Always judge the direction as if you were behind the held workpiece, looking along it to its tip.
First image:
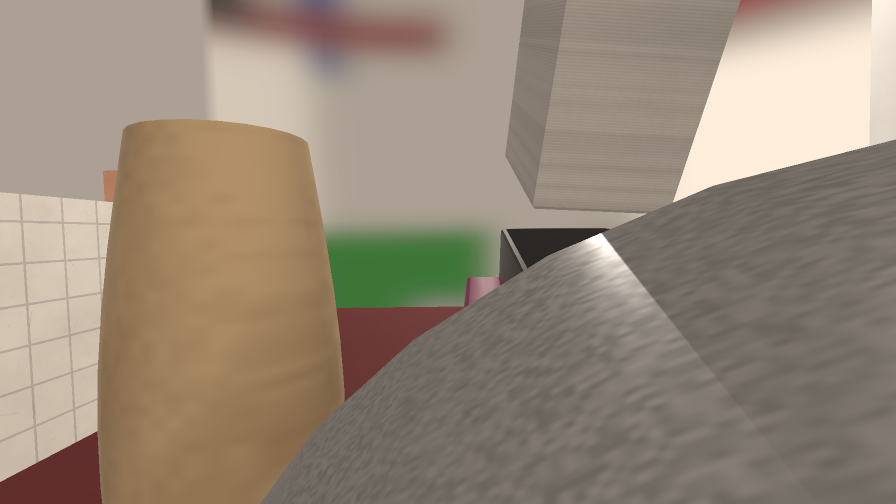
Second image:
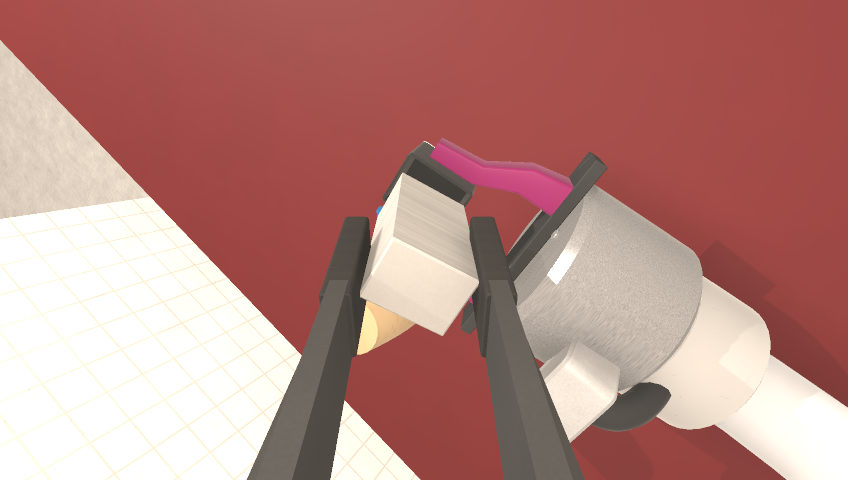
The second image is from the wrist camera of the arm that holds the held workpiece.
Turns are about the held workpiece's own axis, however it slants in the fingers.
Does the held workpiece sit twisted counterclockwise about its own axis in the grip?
no
